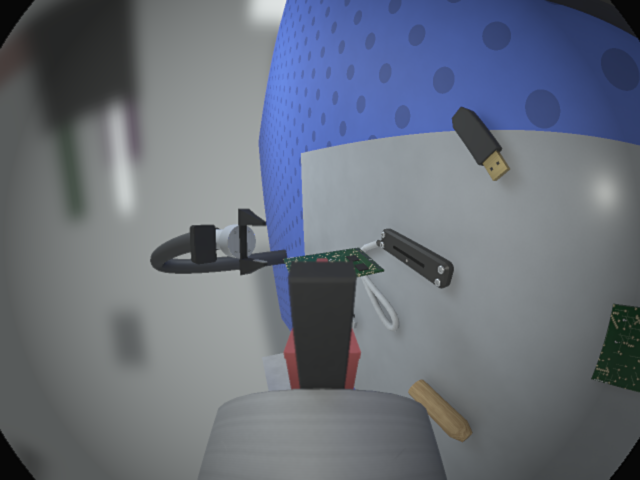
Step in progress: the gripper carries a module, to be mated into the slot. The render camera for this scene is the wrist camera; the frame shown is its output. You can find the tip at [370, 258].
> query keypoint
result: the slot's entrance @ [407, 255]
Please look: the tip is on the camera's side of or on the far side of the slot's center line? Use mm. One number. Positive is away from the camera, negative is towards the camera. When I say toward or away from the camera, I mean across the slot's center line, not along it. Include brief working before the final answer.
Tip at [370, 258], slot at [407, 255]
Gap along the axis ≈ 34.3 mm
Pushed straight in, it lands at [405, 251]
Its miss has a component of 0.8 px away from the camera
Scale that way ≈ 0.76 px/mm
Offset = 0.8 / 0.76 = 1.1 mm
=> 1.1

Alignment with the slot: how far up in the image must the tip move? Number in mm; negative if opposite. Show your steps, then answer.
Tip at [370, 258], slot at [407, 255]
Gap along the axis ≈ 34.3 mm
Pushed straight in, it lands at [405, 251]
Its miss has a component of 4.6 px up in the image
Scale that way ≈ 1.23 px/mm
Offset = 4.6 / 1.23 = 3.7 mm
=> -3.7

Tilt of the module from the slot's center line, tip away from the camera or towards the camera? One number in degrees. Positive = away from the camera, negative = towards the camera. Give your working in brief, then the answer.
If it were straight, the module would be seen about 60° from end-on
It's seen about 62° from end-on
Its tail end leans 62 - 60 = 2° away from the camera, so its tip points towards the camera
=> -2

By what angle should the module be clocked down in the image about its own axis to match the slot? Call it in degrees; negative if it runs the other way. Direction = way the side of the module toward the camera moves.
-1
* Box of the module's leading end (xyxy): [358, 247, 384, 271]
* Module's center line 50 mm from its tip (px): [305, 269]
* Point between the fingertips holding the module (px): [322, 265]
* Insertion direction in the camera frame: [0.94, -0.13, 0.32]
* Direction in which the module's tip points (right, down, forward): [0.95, -0.13, 0.29]
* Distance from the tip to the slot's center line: 3.9 mm
